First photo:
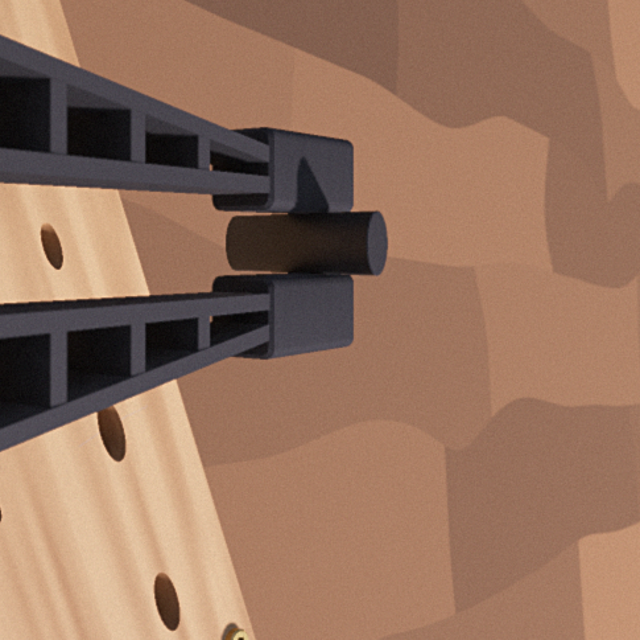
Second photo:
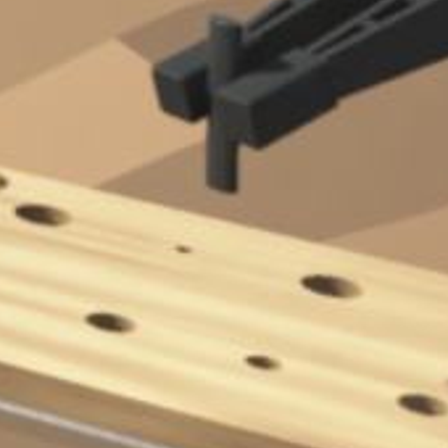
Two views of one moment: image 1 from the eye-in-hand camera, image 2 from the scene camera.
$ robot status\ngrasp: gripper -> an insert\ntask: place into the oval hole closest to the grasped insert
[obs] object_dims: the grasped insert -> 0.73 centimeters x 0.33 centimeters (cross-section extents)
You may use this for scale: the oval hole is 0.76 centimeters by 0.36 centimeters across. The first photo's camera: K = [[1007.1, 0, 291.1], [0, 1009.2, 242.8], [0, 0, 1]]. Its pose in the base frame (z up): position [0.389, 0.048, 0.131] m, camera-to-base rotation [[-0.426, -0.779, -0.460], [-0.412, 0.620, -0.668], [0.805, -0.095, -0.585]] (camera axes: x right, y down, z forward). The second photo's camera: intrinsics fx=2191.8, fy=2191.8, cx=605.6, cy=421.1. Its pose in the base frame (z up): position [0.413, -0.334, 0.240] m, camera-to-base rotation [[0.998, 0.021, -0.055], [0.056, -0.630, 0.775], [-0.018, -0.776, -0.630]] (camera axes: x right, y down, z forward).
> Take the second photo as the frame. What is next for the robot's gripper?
Tilt the insert's rear end 9° left and 14° to the near side, pivoting on its tip. Turn it 19° counterclockwise, as seen from its rear end. Move the insert 2.7 mm right and 1.6 mm to the near side. Then push it straight in.
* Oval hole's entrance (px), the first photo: [51, 246]
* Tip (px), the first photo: [235, 243]
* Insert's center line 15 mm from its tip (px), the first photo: [306, 243]
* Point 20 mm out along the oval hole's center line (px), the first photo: [146, 232]
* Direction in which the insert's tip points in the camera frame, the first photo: [-0.62, 0.00, 0.79]
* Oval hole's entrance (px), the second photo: [263, 362]
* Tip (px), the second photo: [221, 188]
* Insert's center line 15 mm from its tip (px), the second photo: [223, 98]
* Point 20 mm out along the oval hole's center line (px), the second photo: [249, 267]
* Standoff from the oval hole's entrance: 34.9 mm
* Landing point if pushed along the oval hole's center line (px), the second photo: [247, 359]
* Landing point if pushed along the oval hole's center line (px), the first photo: [59, 265]

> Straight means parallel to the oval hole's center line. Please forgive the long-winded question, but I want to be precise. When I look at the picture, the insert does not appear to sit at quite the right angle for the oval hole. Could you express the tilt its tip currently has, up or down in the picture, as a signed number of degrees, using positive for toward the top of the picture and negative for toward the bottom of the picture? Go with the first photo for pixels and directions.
+4°
